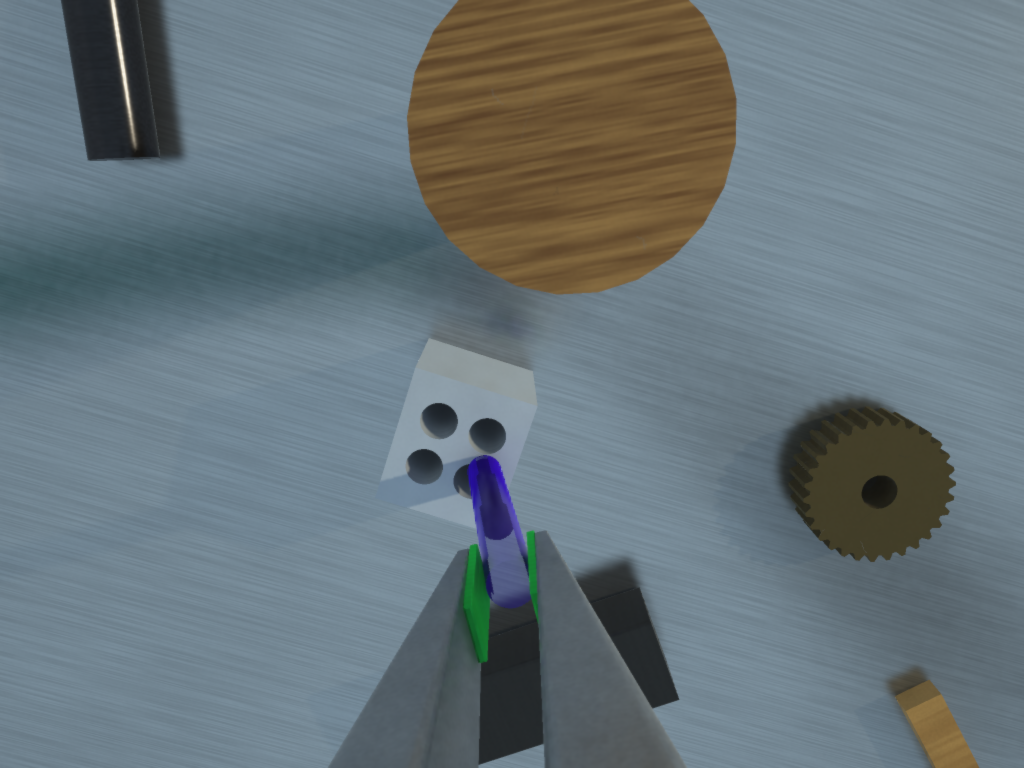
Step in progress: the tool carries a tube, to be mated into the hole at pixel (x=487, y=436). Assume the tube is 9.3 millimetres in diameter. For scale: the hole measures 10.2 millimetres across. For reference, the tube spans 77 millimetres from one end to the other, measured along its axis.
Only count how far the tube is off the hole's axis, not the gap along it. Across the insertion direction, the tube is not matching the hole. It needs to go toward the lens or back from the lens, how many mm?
Toward the lens, 10 mm.
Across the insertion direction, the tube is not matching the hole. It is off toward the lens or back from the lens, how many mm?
Back from the lens, 10 mm.
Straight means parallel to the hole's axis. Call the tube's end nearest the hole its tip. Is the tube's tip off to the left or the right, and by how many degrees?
The left, 5°
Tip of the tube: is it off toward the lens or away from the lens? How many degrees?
Away from the lens, 5°
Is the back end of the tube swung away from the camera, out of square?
No
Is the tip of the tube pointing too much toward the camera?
No
